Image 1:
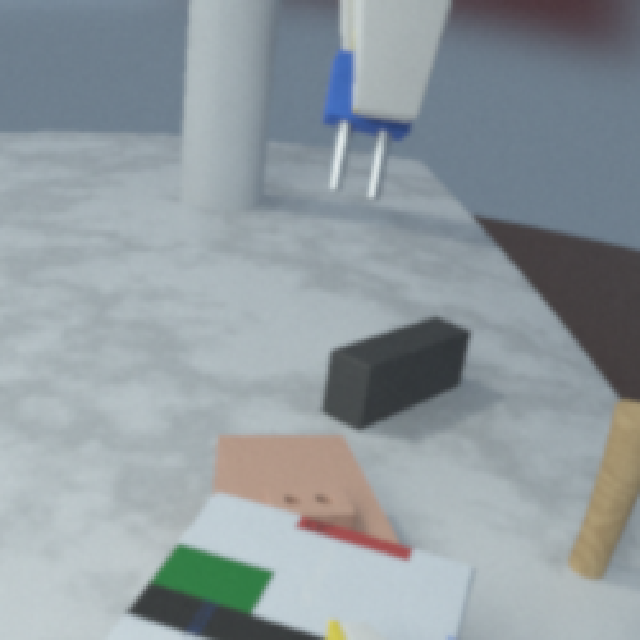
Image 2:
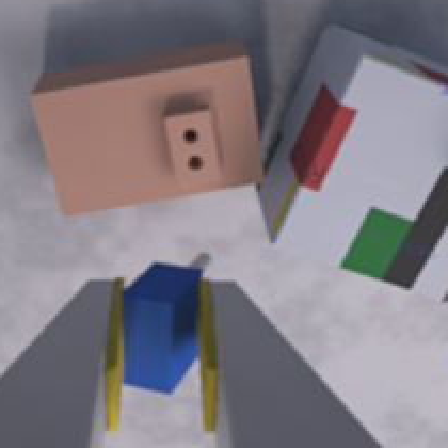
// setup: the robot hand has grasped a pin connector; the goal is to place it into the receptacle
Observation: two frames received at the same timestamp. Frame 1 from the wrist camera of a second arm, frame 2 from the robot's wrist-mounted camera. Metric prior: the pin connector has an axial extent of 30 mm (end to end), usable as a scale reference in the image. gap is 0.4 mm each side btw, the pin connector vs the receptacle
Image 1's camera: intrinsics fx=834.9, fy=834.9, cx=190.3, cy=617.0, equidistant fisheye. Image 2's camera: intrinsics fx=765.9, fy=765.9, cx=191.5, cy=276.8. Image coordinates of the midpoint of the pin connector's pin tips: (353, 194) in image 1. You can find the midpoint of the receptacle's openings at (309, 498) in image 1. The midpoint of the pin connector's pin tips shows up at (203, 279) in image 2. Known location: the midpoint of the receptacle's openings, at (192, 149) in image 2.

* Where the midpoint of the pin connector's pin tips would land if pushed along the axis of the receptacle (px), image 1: (309, 498)
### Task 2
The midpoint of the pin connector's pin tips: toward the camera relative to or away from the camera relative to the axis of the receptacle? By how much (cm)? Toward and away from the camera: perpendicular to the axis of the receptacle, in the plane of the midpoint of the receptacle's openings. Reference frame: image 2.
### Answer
Toward, 0.01 cm
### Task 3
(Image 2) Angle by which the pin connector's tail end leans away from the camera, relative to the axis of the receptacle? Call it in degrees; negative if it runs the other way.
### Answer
-9
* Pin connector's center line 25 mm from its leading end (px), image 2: (156, 332)
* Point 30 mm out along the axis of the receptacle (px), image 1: (326, 390)
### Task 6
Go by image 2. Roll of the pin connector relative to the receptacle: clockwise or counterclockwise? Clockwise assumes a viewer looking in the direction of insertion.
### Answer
Clockwise
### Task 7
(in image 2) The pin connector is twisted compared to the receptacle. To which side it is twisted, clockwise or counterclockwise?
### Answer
Clockwise
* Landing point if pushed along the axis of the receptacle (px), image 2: (191, 149)
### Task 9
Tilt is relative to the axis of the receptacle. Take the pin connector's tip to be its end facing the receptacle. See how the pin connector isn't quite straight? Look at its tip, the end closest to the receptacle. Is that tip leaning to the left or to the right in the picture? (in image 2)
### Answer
Right
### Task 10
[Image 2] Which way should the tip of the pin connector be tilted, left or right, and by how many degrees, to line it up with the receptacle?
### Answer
Left, 20 degrees
